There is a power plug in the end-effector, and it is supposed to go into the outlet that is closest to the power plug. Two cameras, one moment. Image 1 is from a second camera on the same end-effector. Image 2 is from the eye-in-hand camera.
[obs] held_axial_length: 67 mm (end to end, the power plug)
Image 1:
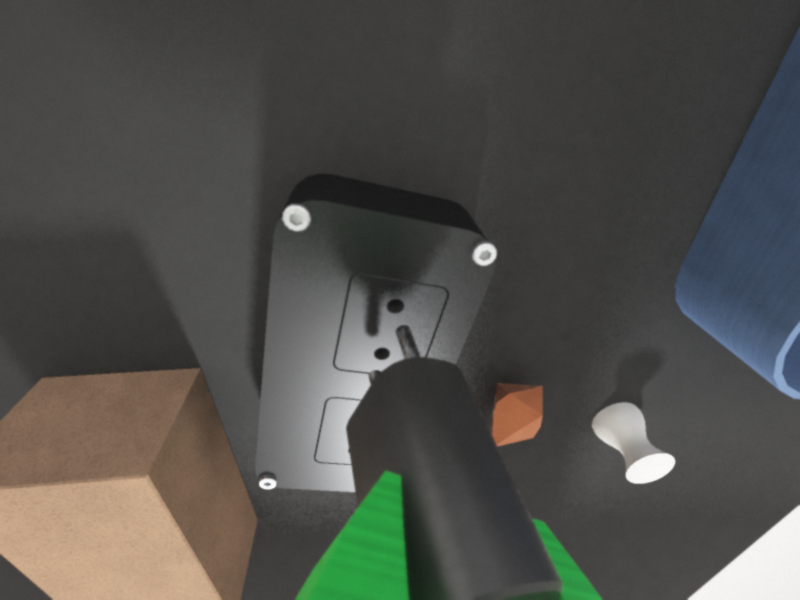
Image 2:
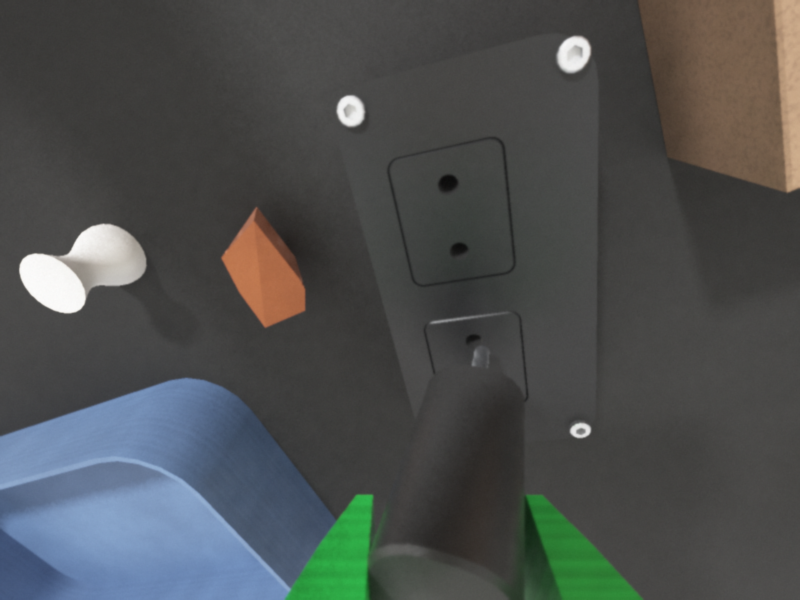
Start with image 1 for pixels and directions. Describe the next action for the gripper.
Swing the power plug's rear end 7.9° to the left and 6.2° toward the viewer, pivoting on its tip. Twist it 12.8° anticlockwise, as seen from its rear end. Shift the power plug 0.8 mm to the right and 1.8 mm toward the viewer. Then push it straight in.
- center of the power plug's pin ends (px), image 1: [388, 352]
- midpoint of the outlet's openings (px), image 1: [388, 331]
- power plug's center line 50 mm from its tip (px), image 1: [440, 527]
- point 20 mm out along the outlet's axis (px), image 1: [393, 375]
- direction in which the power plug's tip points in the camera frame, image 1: [-0.23, -0.60, 0.76]
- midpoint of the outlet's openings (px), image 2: [477, 364]
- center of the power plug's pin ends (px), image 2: [479, 375]
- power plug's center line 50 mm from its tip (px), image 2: [453, 526]
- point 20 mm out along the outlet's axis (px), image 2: [482, 407]
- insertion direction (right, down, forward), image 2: [0.11, -0.47, 0.87]
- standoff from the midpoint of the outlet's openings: 8.1 mm
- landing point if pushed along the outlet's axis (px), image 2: [477, 360]
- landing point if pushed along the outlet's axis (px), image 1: [386, 335]

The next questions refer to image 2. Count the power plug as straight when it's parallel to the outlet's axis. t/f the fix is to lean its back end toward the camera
false

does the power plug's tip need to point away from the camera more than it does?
no
